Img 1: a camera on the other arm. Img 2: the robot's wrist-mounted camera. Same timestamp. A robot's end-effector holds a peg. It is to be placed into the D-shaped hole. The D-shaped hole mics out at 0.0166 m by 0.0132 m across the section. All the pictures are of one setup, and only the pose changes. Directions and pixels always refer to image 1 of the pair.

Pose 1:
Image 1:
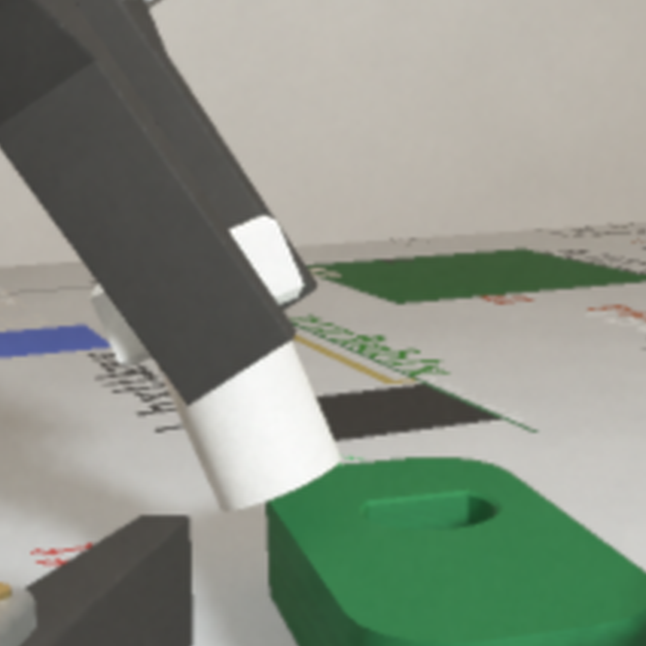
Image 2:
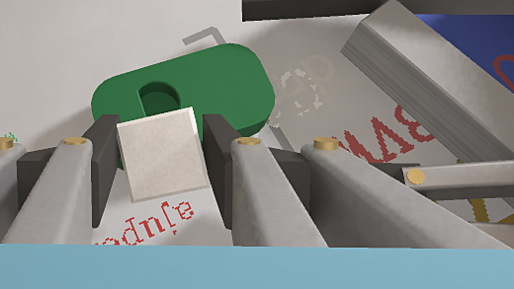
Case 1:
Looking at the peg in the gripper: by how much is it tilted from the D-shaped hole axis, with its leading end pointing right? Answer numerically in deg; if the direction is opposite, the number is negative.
21
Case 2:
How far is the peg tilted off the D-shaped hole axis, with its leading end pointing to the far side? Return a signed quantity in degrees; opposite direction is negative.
-5
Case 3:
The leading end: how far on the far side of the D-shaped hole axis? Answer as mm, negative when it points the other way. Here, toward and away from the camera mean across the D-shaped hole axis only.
-3.4
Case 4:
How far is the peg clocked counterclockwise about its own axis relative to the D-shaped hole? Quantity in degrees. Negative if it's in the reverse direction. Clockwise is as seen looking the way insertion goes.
-6
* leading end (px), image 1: (280, 482)
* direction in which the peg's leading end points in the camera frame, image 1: [0.38, 0.91, 0.14]
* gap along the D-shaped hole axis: 4.8 mm

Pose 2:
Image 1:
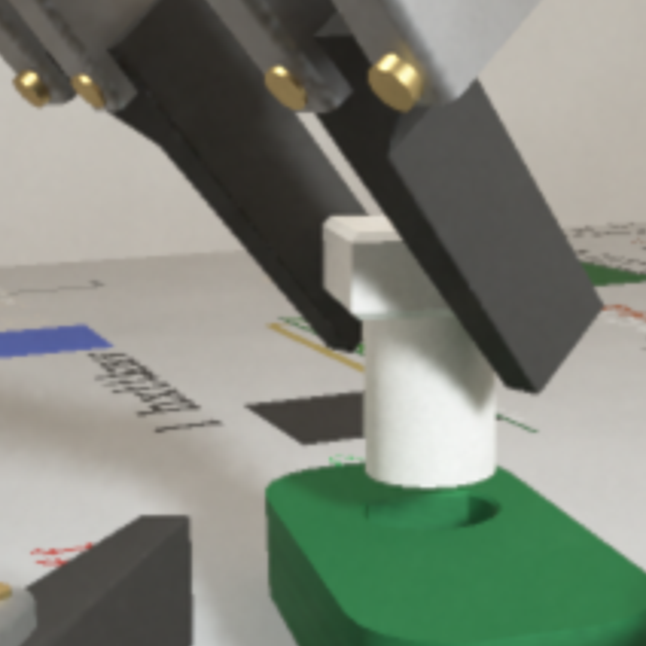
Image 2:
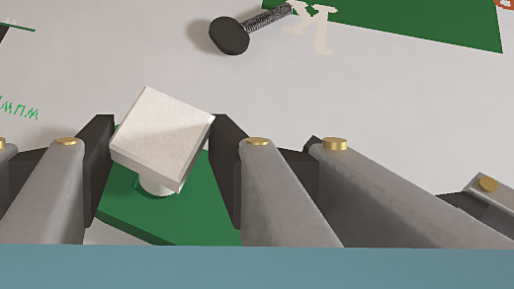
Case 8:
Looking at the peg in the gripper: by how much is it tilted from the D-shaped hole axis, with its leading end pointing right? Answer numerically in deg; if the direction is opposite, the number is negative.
-1
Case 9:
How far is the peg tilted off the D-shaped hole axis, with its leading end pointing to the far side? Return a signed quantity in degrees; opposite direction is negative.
-1
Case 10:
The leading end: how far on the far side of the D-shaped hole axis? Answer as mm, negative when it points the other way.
-2.8
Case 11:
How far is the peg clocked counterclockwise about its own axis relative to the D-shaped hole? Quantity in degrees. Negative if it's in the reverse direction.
-5
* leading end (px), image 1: (430, 469)
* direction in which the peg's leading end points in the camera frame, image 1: [0.01, 0.98, 0.21]
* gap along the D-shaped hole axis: 5.8 mm

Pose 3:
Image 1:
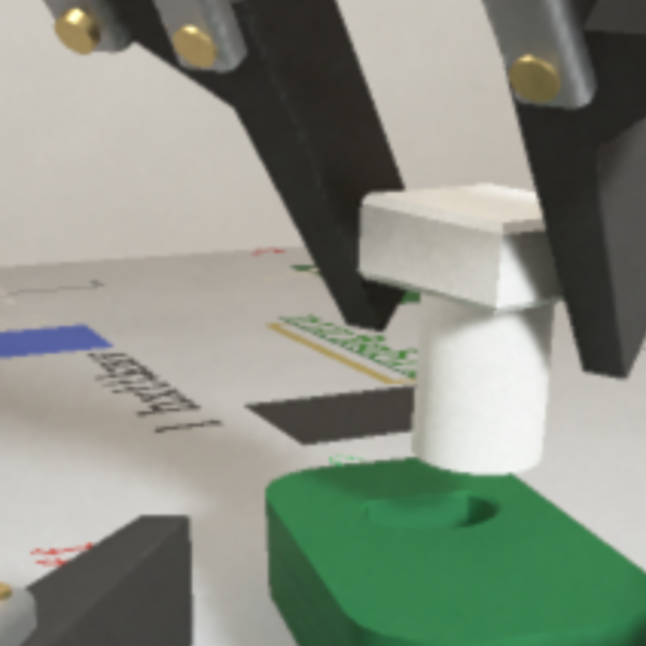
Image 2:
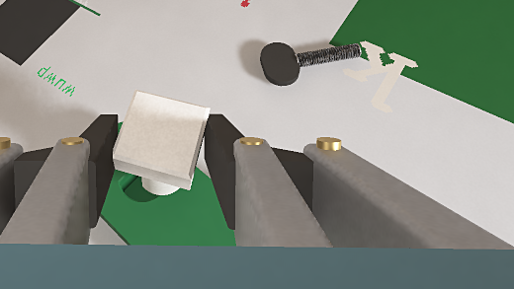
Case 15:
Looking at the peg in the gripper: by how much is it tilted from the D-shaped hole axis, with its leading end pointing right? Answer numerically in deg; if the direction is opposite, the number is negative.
-5
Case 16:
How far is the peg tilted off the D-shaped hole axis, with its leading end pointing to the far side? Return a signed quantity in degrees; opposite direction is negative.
4
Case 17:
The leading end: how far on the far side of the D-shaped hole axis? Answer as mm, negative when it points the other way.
-4.9
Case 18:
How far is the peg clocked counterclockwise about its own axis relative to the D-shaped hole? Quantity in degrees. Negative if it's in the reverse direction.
28
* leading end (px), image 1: (475, 451)
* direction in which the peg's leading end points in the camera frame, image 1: [-0.06, 0.96, 0.29]
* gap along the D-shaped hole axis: 8.5 mm
